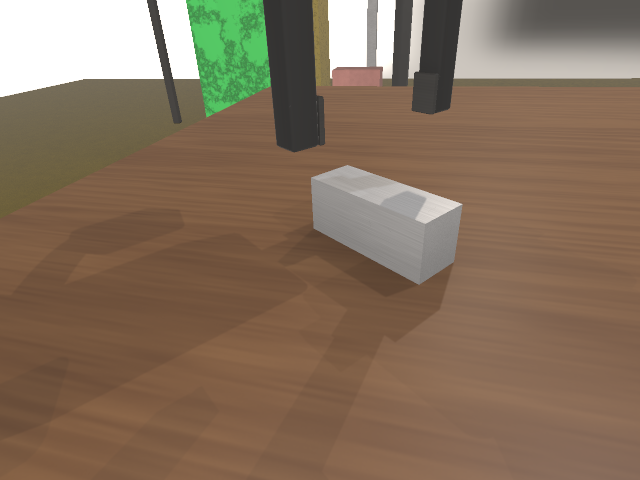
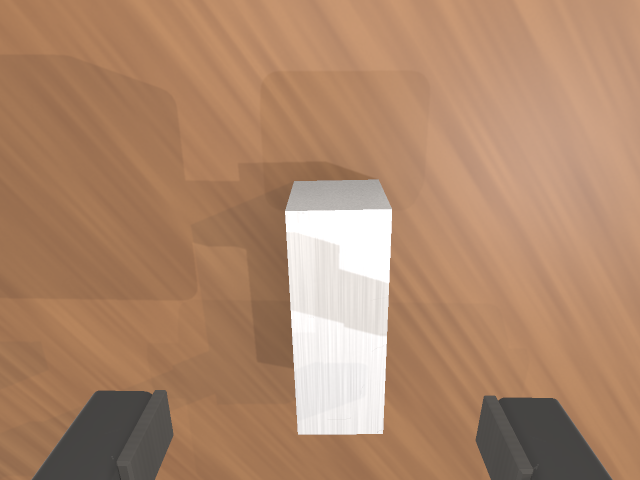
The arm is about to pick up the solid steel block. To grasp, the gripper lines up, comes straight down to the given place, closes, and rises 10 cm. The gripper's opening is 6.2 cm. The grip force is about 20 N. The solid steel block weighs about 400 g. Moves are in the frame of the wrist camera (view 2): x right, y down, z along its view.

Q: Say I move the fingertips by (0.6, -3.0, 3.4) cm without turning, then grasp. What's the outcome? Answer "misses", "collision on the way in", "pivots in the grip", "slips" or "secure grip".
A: secure grip

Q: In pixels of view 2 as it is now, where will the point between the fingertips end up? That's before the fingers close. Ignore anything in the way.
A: (343, 256)

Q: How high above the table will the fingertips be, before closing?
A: 1.6 cm

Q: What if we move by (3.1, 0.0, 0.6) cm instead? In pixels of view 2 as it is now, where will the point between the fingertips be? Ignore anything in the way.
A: (465, 403)

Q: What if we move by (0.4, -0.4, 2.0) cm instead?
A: (338, 366)

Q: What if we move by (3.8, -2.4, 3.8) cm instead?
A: (454, 279)
